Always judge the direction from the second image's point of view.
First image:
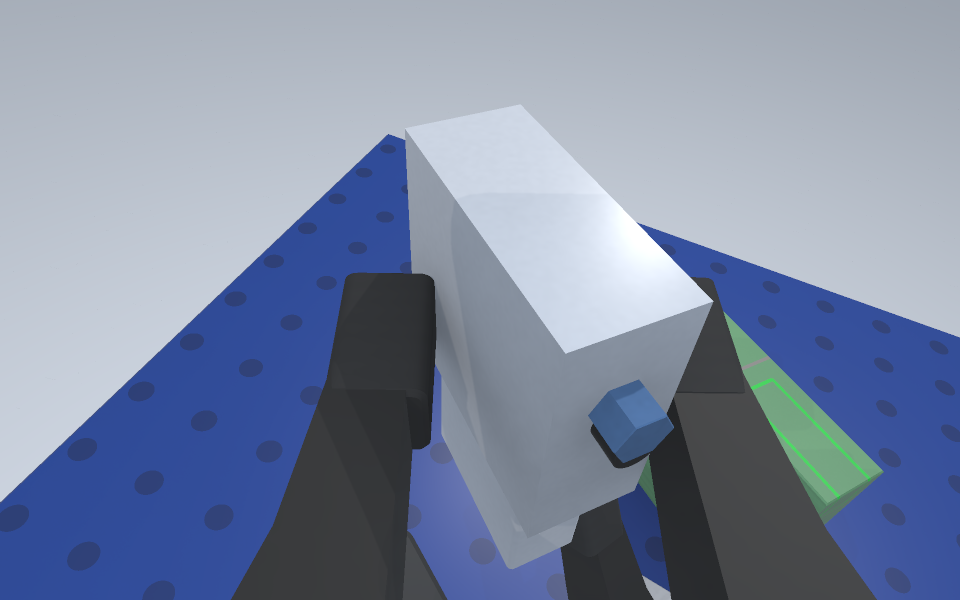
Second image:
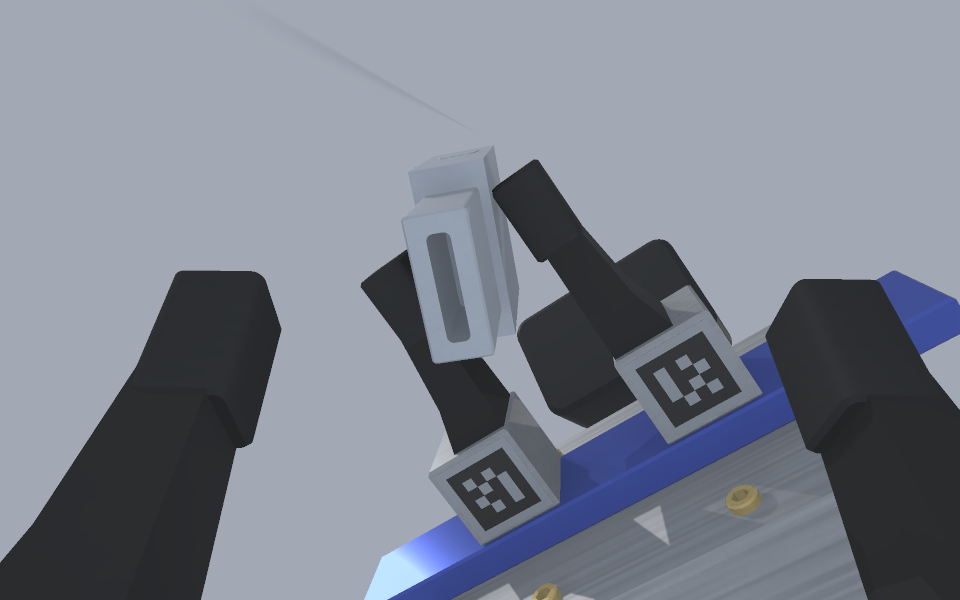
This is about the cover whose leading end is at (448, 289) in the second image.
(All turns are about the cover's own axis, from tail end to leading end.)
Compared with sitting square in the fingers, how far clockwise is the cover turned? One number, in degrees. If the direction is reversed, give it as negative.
25
